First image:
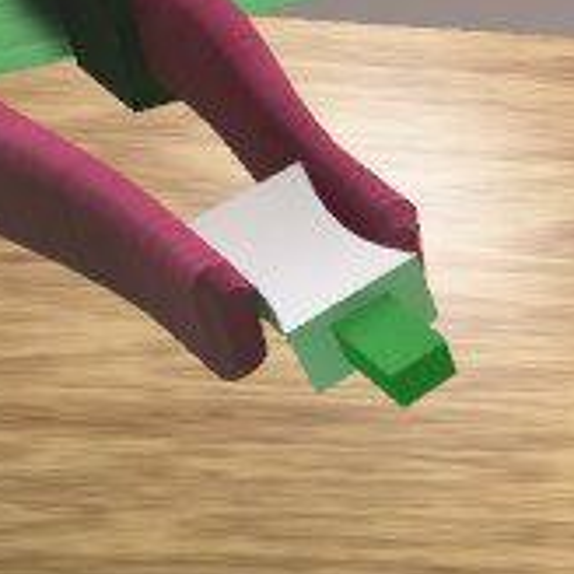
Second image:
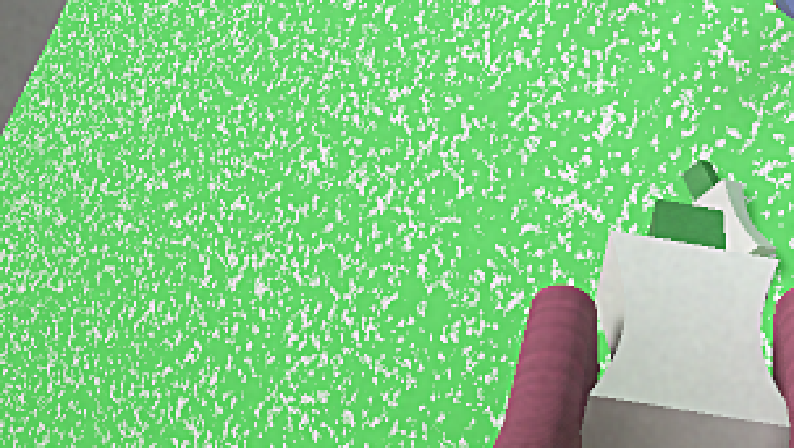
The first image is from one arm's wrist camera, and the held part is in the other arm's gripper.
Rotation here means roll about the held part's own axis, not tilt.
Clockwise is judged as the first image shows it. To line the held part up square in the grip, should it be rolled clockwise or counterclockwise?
clockwise

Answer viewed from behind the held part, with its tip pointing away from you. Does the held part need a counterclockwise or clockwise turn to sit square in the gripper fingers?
counterclockwise

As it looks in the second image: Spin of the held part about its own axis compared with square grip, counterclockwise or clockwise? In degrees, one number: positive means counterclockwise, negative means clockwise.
-12.0

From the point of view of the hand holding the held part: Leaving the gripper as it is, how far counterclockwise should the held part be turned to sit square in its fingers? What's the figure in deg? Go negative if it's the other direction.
12.0
